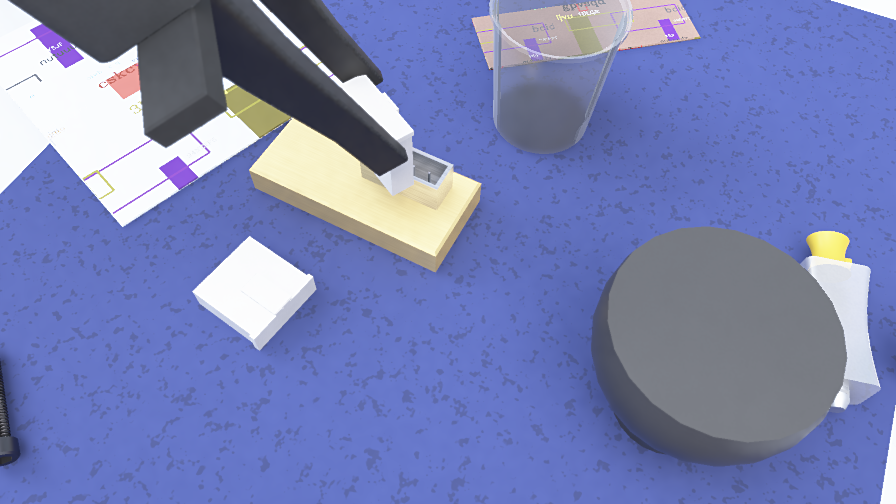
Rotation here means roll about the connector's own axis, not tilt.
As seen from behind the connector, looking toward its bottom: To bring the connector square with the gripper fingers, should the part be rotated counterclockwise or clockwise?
Clockwise
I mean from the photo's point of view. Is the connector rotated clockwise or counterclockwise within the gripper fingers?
Counterclockwise
